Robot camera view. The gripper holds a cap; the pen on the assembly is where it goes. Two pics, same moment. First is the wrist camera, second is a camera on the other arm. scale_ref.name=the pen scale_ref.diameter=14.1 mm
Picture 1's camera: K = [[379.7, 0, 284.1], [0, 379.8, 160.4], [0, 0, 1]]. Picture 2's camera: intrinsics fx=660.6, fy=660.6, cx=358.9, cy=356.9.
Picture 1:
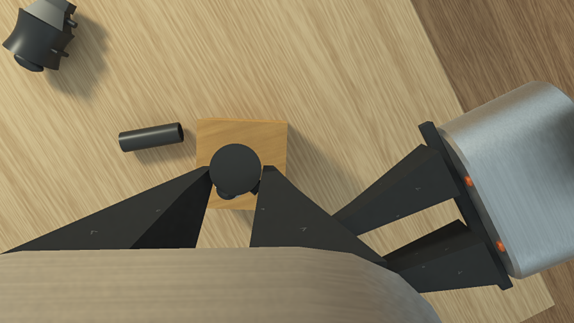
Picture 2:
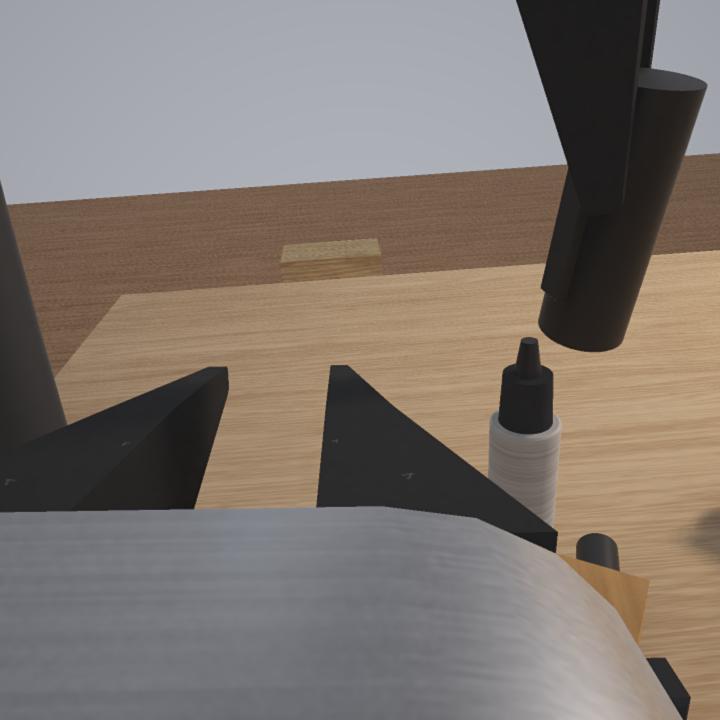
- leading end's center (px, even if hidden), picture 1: [236, 171]
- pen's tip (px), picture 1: [225, 192]
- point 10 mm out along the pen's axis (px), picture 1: [222, 196]
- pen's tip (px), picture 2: [529, 340]
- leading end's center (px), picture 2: [579, 329]
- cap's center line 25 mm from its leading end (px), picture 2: [608, 227]
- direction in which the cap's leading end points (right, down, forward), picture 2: [-0.05, 0.82, 0.57]
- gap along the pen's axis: 7.3 mm
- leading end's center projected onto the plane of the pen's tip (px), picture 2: [577, 358]
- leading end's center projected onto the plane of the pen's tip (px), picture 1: [237, 168]
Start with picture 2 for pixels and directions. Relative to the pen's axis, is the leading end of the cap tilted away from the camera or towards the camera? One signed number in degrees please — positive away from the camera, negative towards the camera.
7
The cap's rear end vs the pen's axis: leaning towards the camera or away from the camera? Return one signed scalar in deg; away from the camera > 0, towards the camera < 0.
-7
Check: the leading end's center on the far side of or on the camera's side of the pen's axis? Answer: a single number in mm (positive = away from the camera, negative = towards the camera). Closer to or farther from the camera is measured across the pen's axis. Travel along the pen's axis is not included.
-8.6
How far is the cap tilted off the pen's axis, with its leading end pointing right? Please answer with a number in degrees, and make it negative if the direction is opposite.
-9
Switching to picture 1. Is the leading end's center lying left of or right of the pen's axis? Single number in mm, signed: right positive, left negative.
6.6
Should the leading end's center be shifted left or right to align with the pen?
left
